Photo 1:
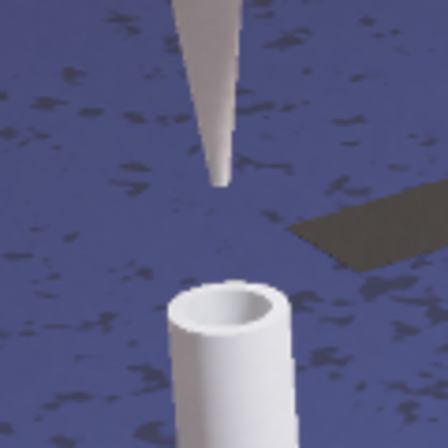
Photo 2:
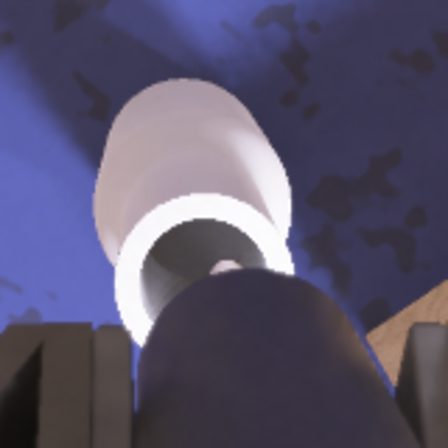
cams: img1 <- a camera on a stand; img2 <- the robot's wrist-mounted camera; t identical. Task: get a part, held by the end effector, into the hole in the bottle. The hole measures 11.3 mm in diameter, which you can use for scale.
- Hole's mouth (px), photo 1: [227, 308]
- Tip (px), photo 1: [220, 183]
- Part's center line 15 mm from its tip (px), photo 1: [211, 70]
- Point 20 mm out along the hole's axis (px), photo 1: [217, 159]
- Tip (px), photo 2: [226, 273]
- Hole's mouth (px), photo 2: [204, 283]
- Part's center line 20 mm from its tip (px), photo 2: [240, 334]
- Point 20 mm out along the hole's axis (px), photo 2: [213, 338]
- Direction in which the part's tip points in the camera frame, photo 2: [0.02, 0.01, 1.00]
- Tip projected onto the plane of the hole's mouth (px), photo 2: [218, 239]
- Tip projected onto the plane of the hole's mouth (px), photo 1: [228, 294]

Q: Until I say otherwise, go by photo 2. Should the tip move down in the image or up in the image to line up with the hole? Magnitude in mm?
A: Down, 3.8 mm

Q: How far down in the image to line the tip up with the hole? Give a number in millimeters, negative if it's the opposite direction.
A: 3.8

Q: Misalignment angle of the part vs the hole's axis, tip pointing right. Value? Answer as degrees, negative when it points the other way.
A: 0

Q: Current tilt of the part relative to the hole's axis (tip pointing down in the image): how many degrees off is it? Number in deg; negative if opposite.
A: 0
